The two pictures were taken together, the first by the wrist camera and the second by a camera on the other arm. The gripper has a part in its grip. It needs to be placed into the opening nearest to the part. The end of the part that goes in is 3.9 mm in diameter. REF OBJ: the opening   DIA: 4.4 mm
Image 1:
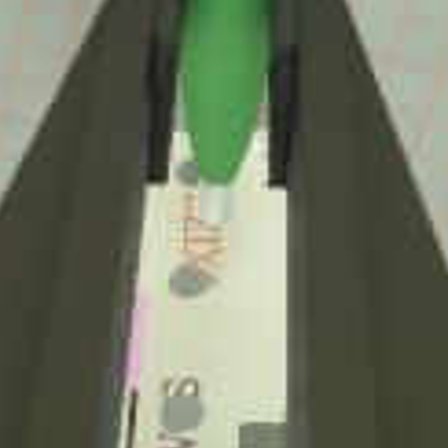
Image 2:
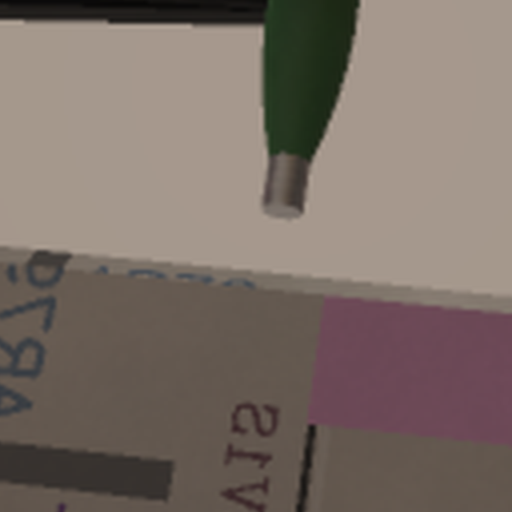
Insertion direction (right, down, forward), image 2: [-0.13, 0.87, -0.48]
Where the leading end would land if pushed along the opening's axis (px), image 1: x=218, y=298
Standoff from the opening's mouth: 11.1 mm
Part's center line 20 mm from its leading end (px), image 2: x=311, y=17
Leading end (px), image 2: x=281, y=211

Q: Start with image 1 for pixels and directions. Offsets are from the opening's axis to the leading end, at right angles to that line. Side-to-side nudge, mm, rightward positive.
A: -3.0 mm
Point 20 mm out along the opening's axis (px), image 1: x=182, y=124
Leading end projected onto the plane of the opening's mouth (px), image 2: x=263, y=326
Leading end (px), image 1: x=215, y=212
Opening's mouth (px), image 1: x=188, y=281
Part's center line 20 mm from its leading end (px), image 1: x=225, y=43
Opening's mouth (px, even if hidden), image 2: x=292, y=341

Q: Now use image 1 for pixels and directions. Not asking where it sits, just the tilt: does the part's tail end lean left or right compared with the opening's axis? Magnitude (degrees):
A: Right, 4°

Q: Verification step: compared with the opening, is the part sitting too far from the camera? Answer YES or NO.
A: NO

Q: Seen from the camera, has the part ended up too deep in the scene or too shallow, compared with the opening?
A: Too shallow
